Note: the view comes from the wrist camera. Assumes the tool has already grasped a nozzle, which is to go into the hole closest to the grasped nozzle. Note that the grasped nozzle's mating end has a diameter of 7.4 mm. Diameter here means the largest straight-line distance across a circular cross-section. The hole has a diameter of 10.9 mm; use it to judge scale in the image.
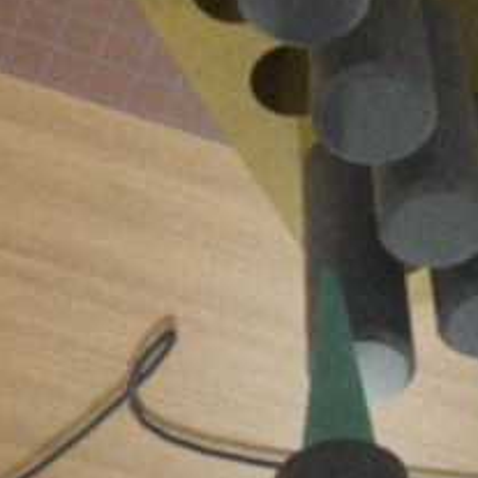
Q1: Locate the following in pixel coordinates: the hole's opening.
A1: [294, 80]
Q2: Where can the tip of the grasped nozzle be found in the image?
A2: [330, 272]
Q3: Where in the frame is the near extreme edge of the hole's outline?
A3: [293, 43]
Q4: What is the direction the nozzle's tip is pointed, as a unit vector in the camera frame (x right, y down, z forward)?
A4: [-0.09, -0.58, 0.81]
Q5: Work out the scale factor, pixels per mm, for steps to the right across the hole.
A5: 8.3
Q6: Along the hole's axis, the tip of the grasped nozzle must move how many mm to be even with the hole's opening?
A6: 34.4 mm
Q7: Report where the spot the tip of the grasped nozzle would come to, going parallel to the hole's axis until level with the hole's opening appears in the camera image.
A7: [320, 78]
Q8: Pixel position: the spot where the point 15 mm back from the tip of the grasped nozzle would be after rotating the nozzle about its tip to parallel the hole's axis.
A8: [335, 383]
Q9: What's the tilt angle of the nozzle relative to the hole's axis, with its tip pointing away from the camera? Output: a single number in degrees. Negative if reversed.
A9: 0.0
